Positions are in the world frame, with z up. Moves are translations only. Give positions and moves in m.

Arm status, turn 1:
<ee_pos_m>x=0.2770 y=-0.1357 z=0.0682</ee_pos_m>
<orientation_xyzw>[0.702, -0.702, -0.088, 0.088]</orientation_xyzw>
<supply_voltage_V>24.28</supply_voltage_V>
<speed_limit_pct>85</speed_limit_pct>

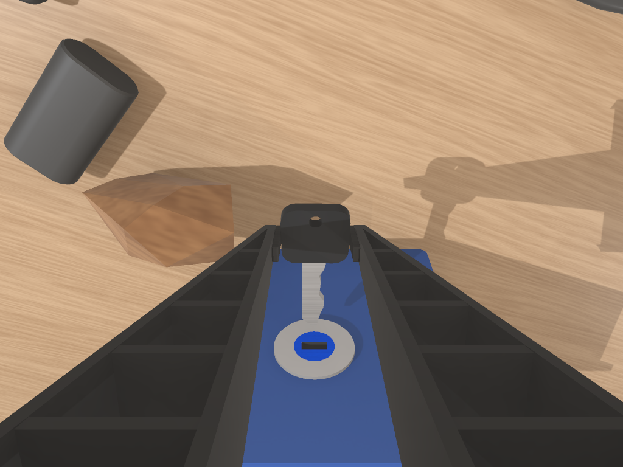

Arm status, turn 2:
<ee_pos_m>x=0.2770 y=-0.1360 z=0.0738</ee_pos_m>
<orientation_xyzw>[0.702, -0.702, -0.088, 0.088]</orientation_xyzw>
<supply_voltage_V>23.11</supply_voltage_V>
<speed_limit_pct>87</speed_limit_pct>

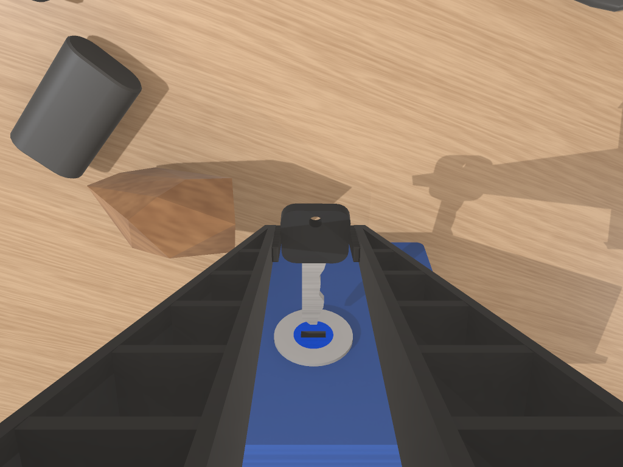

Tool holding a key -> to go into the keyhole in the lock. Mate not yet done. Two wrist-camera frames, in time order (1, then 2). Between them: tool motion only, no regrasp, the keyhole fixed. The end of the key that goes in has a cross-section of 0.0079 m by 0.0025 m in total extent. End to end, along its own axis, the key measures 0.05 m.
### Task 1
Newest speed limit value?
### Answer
87%

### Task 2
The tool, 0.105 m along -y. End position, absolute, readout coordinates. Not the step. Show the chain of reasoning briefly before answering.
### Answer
Now at x=0.2770 y=-0.1360 z=0.0738
Move by x=0.0000 y=-0.1050 z=0.0000
x: 0.2770 + 0.0000 = 0.2770
y: -0.1360 - 0.1050 = -0.2410
z: 0.0738 + 0.0000 = 0.0738
Answer: x=0.2770 y=-0.2410 z=0.0738

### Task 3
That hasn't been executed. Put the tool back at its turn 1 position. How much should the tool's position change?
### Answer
x=0.0000 y=0.0003 z=-0.0056
